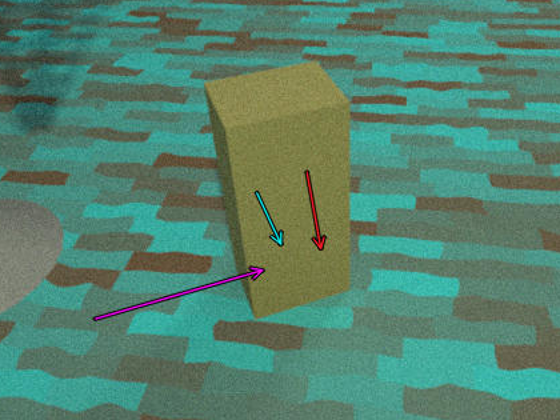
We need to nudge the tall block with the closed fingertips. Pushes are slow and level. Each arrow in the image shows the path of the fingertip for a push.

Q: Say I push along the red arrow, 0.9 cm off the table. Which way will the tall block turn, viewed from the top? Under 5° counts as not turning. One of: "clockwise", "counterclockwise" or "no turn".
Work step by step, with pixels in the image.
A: The push goes from [307, 172] to [320, 248].
In the image, it goes mostly down.
The center of mass is at [283, 196]. Projected to the push's height, it's at [289, 258].
The push's line passes right of the center of mass.
Pushing down, right of the center of mass, turns it clockwise.
Answer: clockwise
